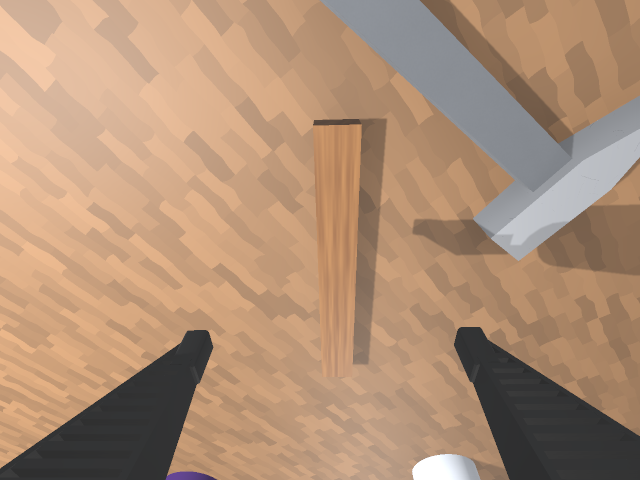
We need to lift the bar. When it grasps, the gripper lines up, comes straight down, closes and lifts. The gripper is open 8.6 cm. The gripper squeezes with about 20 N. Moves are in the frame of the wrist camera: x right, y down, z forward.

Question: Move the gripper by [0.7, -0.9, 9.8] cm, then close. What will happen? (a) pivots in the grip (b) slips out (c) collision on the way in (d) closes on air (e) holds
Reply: d

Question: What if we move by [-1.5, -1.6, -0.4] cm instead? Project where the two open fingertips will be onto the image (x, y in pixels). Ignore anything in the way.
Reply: [163, 296] and [416, 292]
